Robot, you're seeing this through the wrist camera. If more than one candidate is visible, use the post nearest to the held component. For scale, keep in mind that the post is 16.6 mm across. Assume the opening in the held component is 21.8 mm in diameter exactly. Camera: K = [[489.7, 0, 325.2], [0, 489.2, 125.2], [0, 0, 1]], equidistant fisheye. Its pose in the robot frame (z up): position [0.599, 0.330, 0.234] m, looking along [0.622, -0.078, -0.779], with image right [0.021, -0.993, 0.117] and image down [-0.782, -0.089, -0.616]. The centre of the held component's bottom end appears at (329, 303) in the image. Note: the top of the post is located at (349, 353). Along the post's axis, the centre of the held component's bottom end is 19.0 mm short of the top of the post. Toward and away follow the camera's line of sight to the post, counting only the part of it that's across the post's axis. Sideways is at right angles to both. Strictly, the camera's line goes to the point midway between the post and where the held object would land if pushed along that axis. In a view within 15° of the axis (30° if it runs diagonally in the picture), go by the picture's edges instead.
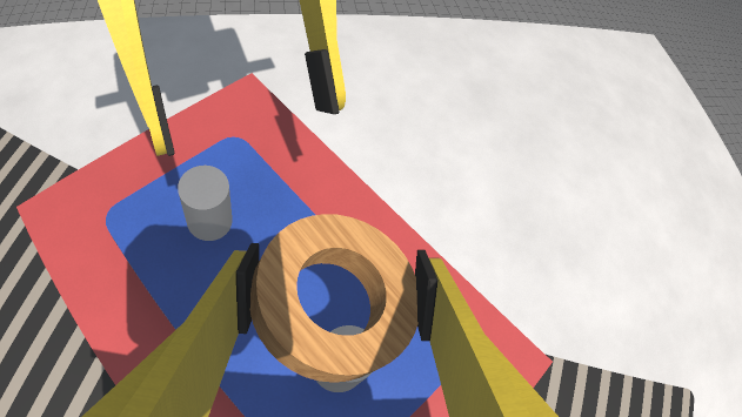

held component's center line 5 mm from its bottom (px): (336, 296)
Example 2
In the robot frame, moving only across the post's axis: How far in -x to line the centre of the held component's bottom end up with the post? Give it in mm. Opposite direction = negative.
8.5
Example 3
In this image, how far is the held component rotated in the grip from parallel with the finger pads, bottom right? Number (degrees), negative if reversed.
-18
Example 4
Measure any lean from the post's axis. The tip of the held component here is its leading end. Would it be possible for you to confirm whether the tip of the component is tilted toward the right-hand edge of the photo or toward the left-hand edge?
It is tilted toward the left-hand edge.
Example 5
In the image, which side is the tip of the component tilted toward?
Left
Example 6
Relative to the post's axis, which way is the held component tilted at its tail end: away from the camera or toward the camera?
away
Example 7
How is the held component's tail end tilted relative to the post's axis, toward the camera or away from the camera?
away
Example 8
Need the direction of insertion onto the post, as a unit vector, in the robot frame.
[0.00, 0.00, -1.00]
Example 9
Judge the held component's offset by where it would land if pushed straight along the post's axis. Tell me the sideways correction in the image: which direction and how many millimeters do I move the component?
Right, 11.3 mm
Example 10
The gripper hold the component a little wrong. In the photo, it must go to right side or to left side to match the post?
Right side
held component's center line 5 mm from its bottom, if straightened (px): (332, 297)
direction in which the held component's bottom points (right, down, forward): [-0.31, 0.61, 0.73]
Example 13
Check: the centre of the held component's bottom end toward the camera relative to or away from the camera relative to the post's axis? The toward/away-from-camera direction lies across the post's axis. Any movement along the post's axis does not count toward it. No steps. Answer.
away
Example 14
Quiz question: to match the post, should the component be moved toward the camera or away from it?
Toward it
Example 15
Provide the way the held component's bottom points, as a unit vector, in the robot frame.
[-0.03, 0.20, -0.98]
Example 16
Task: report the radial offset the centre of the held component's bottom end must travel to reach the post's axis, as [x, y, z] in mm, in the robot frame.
[-8.5, -8.2, 0.0]
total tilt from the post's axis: 12°
